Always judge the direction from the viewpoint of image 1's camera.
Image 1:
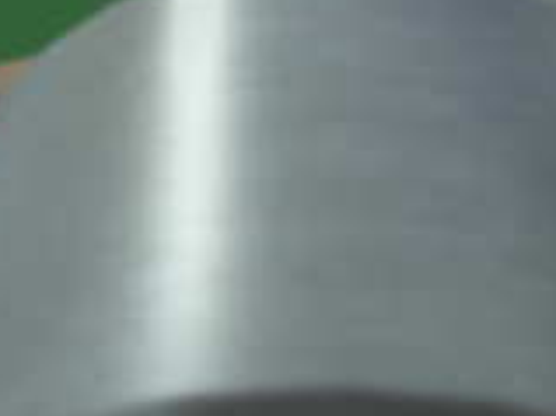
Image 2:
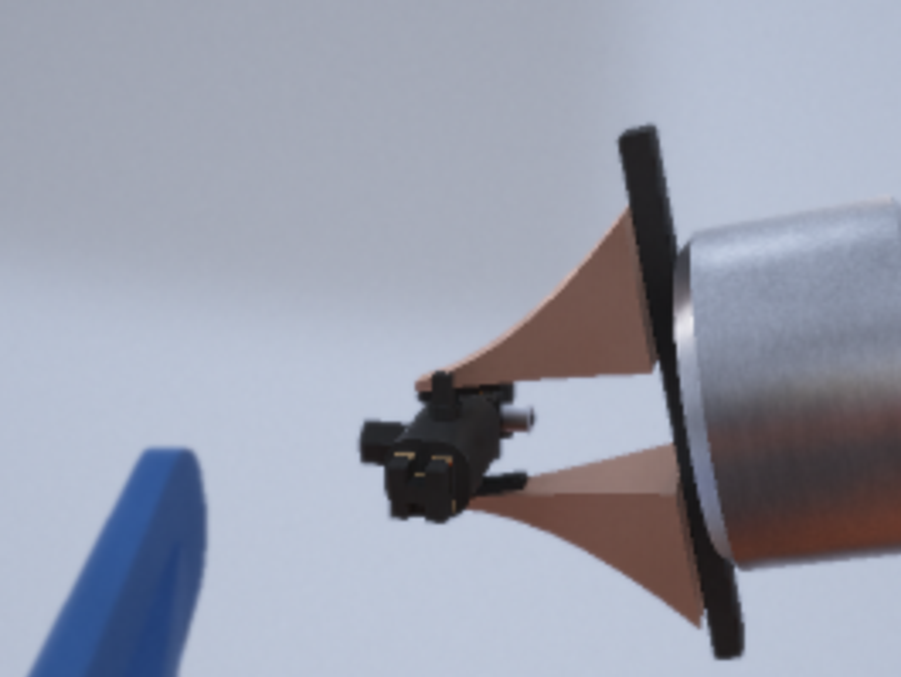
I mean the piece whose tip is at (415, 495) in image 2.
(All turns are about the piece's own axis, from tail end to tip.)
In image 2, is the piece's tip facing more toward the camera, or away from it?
toward

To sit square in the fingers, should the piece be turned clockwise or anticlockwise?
clockwise

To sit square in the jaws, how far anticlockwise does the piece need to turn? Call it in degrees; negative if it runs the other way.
-13.5
